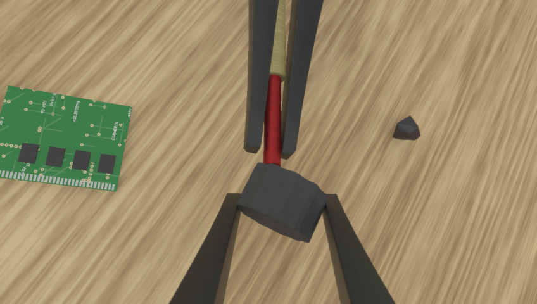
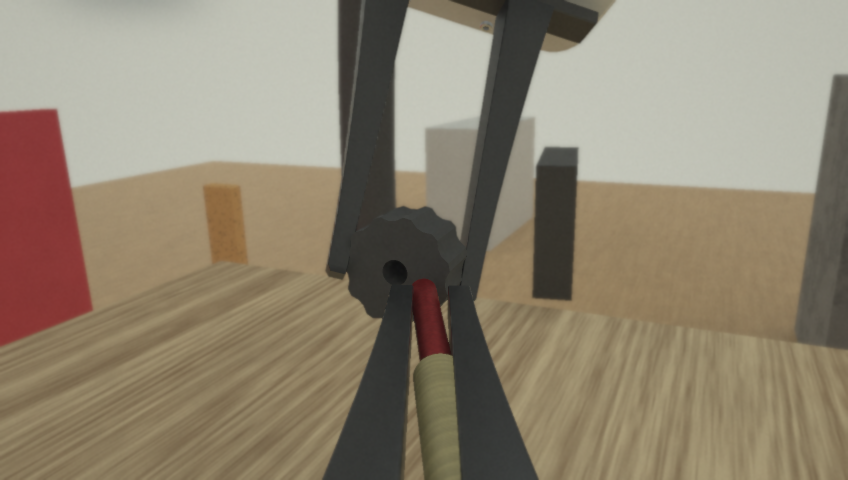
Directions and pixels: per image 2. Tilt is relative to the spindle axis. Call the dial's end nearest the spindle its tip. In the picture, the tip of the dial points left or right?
left
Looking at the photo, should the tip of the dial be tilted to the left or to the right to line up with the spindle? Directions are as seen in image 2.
To the right.
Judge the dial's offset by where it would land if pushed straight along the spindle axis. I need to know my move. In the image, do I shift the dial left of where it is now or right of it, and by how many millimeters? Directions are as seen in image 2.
Right of it, 7.2 mm
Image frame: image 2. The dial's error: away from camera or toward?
Toward the camera.
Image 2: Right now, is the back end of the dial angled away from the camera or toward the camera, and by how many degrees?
Away from the camera, 10 degrees
